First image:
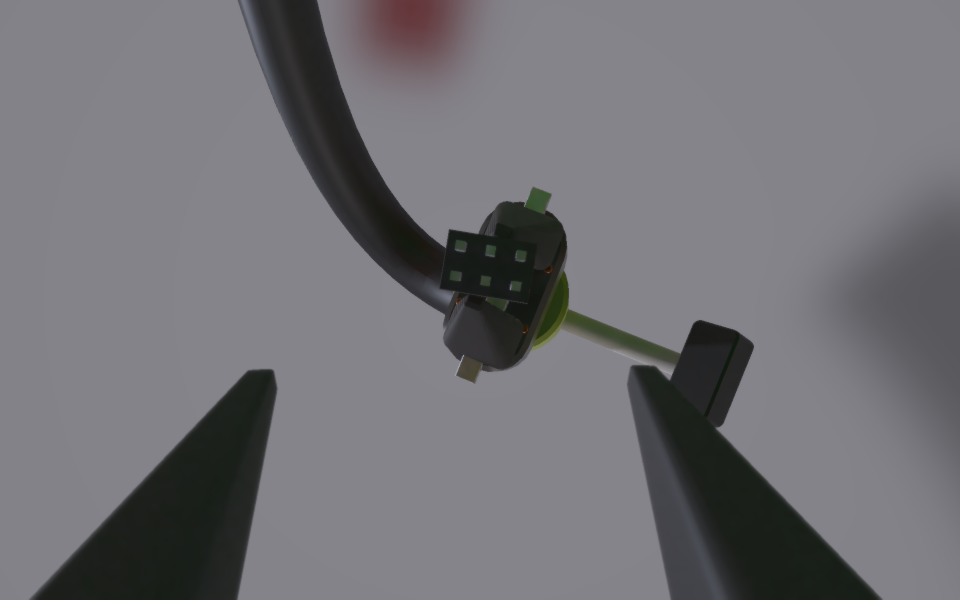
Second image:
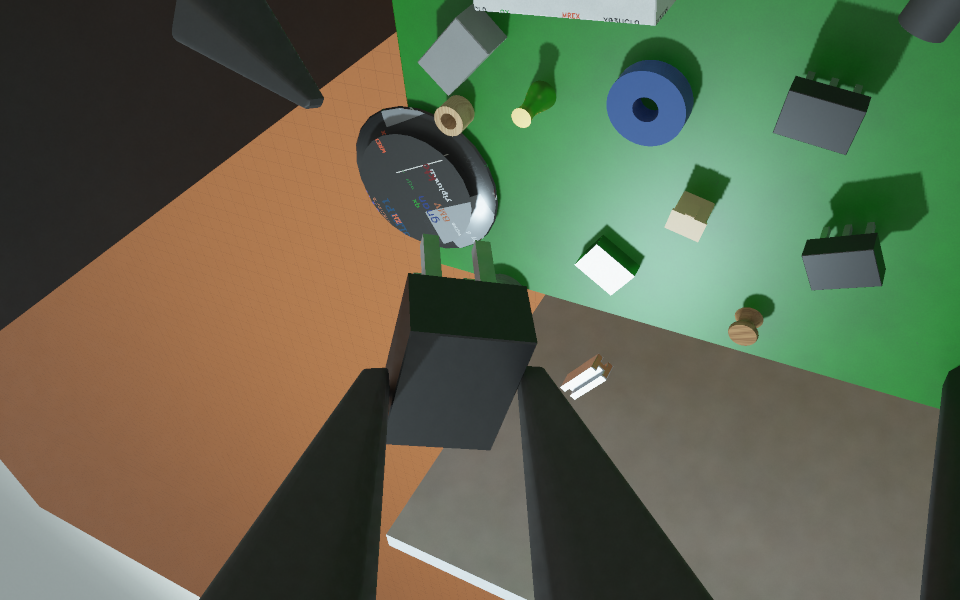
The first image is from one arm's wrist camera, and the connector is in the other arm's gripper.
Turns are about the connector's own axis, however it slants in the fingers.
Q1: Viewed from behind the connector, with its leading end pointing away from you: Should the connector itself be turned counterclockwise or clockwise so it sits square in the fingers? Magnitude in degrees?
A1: 13° counterclockwise

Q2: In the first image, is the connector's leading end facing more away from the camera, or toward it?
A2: Toward

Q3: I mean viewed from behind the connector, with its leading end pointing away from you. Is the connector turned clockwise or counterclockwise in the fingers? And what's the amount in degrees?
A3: 13° clockwise

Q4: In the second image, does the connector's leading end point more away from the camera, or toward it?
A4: Away
